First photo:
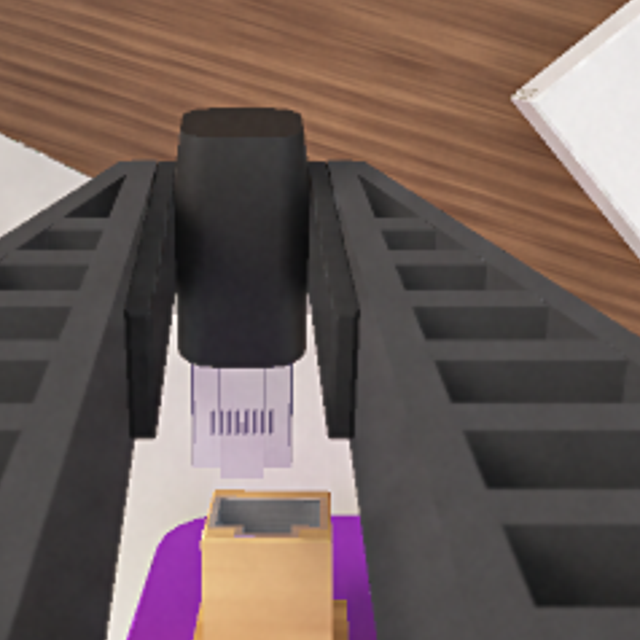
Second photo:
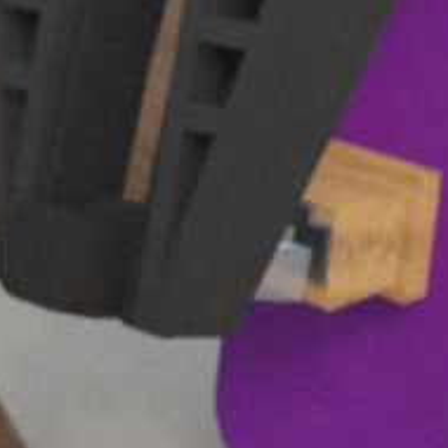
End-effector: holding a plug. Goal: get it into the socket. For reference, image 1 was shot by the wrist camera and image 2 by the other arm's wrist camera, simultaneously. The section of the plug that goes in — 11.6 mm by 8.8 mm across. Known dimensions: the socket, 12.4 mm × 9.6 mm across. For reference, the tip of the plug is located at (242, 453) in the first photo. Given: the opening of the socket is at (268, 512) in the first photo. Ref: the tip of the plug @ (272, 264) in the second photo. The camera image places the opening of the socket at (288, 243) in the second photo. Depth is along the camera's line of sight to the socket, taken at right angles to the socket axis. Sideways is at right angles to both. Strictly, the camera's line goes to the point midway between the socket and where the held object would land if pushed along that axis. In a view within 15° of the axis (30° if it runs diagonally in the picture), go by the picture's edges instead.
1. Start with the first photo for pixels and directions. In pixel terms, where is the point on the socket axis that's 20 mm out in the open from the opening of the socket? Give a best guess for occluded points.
(266, 352)
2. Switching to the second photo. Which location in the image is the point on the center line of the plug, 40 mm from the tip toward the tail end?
(51, 254)
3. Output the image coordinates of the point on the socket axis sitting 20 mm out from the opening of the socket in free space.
(190, 273)
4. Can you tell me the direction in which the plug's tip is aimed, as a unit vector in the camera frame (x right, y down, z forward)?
[0.58, 0.20, 0.79]
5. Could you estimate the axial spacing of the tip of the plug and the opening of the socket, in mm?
7.3 mm
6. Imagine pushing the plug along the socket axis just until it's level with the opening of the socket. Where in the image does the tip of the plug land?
(306, 253)
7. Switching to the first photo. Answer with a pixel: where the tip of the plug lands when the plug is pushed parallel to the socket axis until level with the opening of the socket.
(243, 511)
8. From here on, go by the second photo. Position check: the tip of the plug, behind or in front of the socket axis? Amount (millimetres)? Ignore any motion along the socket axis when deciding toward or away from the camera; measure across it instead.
in front, 2.5 mm
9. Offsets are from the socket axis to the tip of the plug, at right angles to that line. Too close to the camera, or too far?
Too close.
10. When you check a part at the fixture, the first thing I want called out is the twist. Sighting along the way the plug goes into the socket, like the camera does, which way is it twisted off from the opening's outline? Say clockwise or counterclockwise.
counterclockwise
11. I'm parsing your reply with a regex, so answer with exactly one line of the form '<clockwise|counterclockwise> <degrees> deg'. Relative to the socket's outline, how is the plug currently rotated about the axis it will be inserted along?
counterclockwise 4.0 deg
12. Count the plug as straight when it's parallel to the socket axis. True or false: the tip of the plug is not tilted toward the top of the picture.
True
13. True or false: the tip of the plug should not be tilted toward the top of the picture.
False
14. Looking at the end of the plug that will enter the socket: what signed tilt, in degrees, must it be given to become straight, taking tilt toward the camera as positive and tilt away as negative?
4.8°
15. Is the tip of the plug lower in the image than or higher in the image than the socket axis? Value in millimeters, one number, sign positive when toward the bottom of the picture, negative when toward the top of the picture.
2.0
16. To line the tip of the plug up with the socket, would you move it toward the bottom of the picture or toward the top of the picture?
up
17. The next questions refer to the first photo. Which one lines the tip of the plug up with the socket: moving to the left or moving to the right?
right
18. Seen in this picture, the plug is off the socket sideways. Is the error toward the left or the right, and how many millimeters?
Toward the left, 3.1 mm
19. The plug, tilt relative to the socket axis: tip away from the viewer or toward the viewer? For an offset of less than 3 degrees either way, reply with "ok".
away
